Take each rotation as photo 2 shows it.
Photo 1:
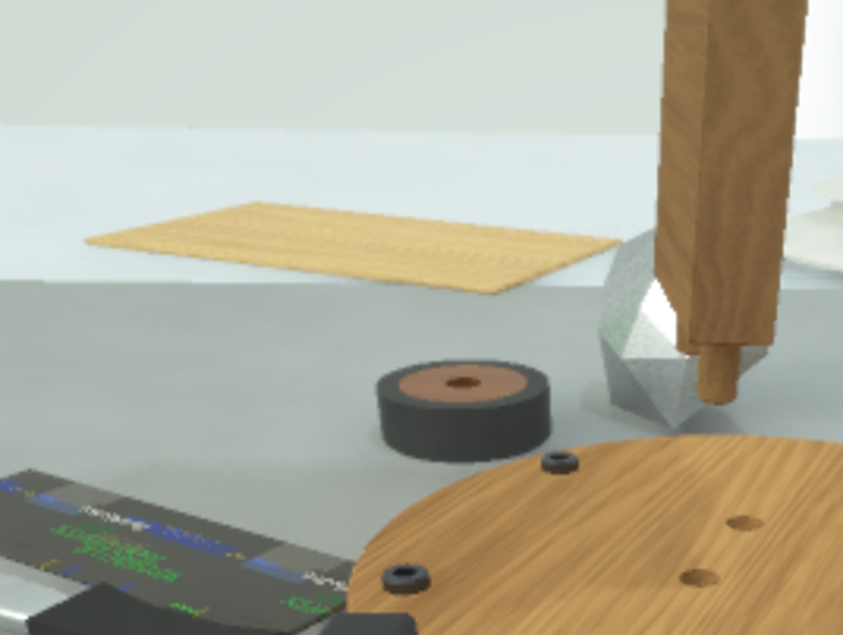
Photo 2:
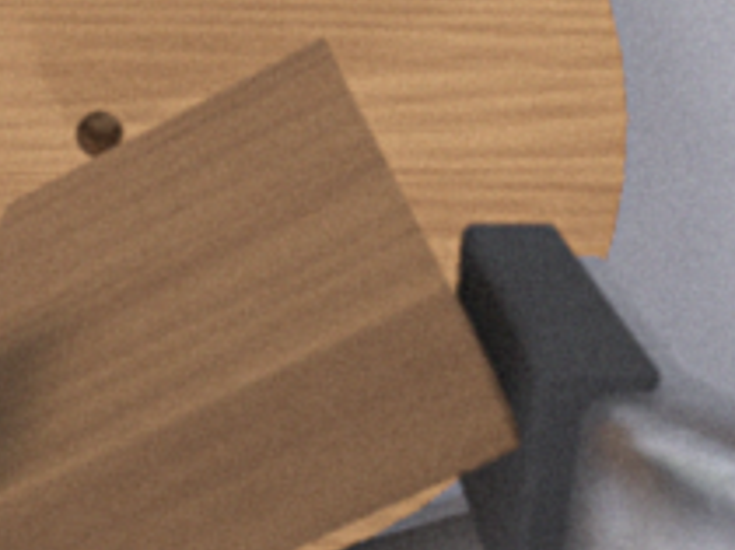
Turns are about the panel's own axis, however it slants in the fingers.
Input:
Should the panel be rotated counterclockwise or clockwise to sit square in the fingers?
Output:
clockwise

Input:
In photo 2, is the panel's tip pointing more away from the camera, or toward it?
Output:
away

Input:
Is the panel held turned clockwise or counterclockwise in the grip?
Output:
counterclockwise
